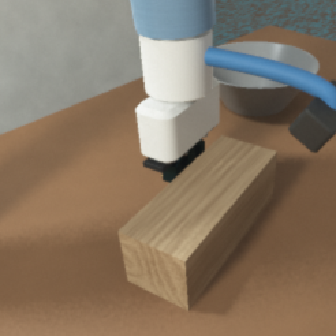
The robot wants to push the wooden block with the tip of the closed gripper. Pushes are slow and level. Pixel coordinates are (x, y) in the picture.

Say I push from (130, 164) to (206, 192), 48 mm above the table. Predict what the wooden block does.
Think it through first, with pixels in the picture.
In the picture, it goes mostly right.
The center of mass is at (207, 212). Projected to the push's height, it's at (206, 192).
The push's line passes through the center of mass.
Pushing right, through the center of mass, slides it with almost no turn.
Answer: It slides along with almost no turn.
